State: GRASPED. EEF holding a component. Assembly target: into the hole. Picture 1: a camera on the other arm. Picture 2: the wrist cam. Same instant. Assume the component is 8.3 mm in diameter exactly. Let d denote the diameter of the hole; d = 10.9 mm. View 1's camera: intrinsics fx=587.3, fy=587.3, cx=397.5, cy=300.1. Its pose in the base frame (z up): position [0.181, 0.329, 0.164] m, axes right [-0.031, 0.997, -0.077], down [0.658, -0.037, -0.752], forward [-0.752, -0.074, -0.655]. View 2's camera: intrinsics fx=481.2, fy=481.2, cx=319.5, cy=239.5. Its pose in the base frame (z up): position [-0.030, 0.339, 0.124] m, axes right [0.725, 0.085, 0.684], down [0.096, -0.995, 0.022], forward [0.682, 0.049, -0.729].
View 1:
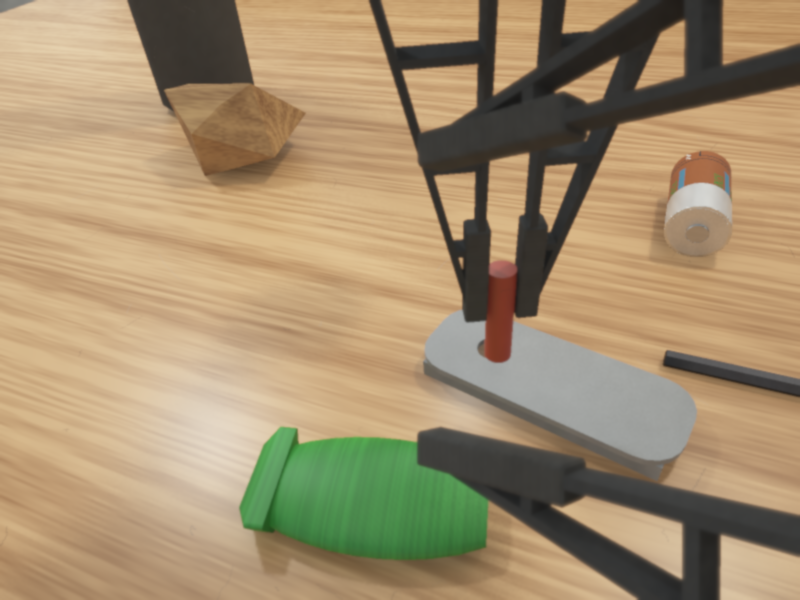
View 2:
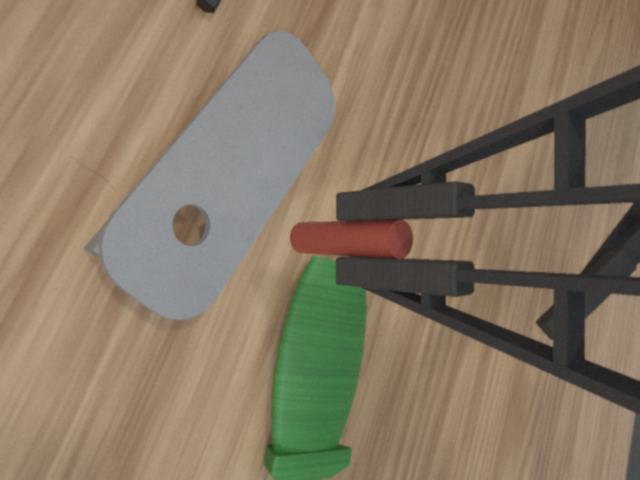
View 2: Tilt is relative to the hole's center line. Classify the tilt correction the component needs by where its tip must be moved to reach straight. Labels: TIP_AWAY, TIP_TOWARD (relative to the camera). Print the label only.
TIP_TOWARD

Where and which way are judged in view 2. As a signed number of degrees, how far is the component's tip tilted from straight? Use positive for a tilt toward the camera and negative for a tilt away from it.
-2°

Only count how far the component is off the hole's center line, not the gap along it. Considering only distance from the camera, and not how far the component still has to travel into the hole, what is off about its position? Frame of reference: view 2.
It is too far from the camera

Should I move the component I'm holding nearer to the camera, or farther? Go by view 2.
I should move it nearer.

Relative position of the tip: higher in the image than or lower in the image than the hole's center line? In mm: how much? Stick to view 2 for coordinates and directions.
lower, 2.8 mm
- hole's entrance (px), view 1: (492, 348)
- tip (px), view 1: (497, 353)
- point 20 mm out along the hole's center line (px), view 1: (493, 307)
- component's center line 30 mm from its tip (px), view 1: (501, 277)
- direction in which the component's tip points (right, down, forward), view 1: [0.07, 0.77, 0.63]
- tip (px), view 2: (302, 237)
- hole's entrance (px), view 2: (191, 225)
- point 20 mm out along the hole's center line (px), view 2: (234, 225)
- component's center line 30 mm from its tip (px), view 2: (390, 239)
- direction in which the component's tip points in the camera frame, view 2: [-0.66, -0.01, 0.75]
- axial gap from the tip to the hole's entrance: 19.6 mm
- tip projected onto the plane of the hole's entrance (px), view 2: (258, 236)
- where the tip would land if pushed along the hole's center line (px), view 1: (495, 394)
